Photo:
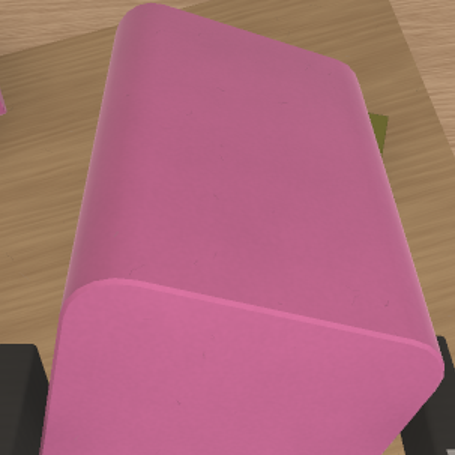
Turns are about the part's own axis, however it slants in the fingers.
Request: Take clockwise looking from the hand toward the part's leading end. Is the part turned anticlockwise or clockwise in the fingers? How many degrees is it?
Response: 17° clockwise
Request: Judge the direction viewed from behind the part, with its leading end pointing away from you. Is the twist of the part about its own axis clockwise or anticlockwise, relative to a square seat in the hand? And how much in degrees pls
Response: 17° clockwise
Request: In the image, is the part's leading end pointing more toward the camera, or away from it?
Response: away
